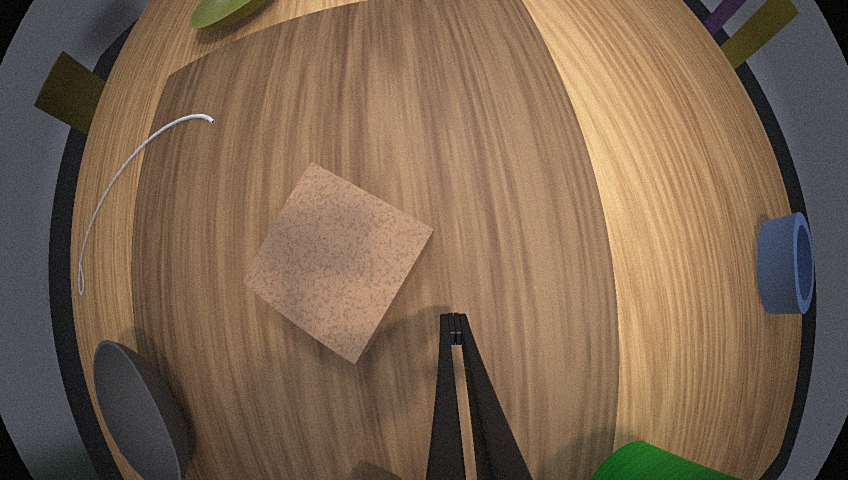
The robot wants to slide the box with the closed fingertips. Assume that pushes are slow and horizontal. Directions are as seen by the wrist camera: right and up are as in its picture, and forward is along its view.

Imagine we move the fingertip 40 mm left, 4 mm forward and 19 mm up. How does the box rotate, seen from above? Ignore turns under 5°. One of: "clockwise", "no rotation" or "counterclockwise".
no rotation

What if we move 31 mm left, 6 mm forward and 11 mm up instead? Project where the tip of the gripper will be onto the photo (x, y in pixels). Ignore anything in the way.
(388, 293)

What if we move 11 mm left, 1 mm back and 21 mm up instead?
(429, 275)
